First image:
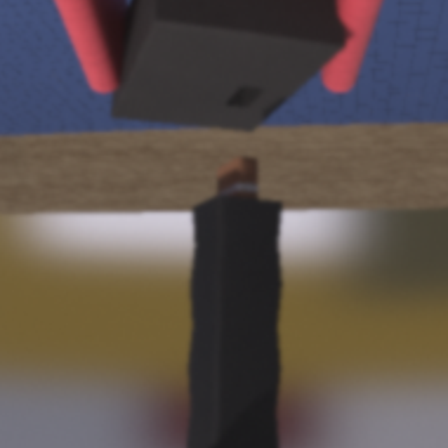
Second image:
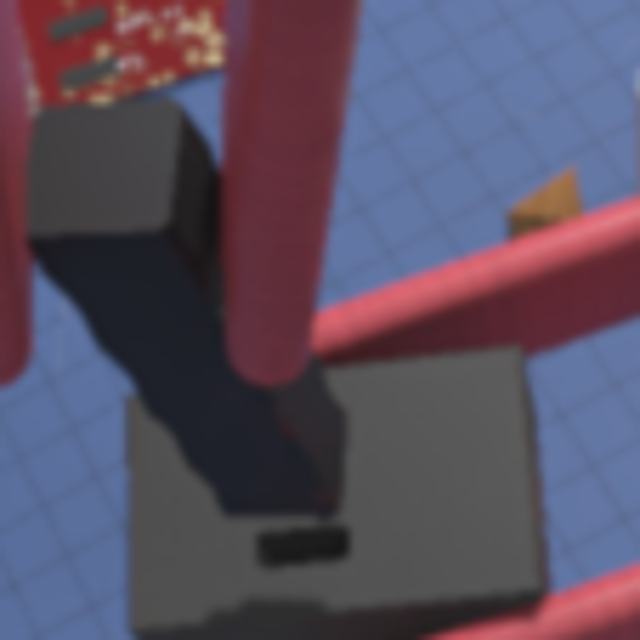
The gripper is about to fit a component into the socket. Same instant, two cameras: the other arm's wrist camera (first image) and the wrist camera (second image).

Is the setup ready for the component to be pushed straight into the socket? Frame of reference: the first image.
Not yet. Twist the component 7 degrees counterclockwise, as seen from its tail end. Shift the component 1.0 mm right and 2.7 mm to the far side. Then push it straight in.

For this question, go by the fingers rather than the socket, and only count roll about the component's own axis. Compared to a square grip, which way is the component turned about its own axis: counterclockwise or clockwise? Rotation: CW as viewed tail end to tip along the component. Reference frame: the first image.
Clockwise
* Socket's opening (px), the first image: (244, 97)
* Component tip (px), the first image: (237, 163)
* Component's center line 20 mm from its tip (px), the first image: (234, 293)
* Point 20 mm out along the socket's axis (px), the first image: (242, 218)
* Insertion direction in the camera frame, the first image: [0.02, -0.97, 0.22]
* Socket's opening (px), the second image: (302, 546)
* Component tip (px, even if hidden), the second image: (299, 486)
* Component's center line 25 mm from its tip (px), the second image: (236, 384)
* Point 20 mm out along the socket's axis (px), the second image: (256, 477)
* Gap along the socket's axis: 11.9 mm
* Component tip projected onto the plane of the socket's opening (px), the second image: (324, 527)
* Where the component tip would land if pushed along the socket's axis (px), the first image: (238, 91)
